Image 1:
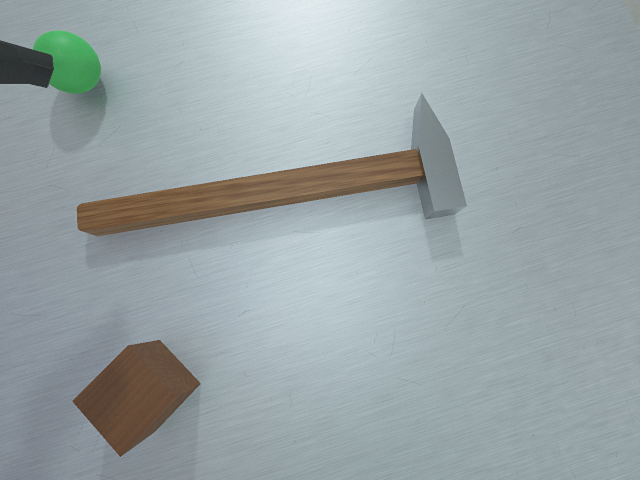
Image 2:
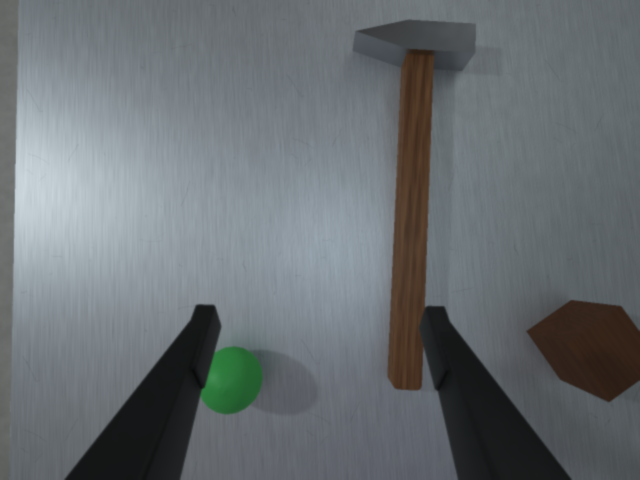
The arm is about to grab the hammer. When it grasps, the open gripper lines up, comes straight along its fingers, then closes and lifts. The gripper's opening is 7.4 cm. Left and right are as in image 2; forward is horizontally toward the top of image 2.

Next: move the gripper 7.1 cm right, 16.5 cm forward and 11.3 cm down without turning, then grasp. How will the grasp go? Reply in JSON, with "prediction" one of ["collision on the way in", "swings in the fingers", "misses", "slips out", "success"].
{"prediction": "success"}
